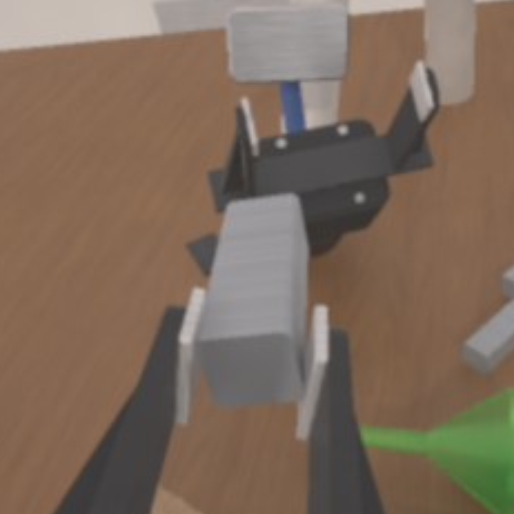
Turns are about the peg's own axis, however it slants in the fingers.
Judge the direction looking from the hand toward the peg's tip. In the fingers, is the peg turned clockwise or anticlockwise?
anticlockwise
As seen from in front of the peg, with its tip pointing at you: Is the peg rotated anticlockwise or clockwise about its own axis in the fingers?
clockwise
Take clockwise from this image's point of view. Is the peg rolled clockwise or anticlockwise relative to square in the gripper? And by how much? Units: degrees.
anticlockwise, 18°
